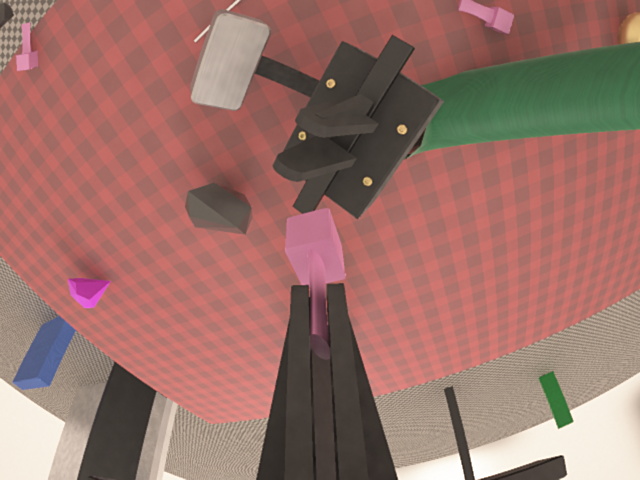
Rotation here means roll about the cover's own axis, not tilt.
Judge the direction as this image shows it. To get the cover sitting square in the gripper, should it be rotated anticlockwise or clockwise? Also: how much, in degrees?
14.6° clockwise
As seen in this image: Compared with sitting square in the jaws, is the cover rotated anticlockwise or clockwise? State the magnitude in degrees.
14.6° anticlockwise
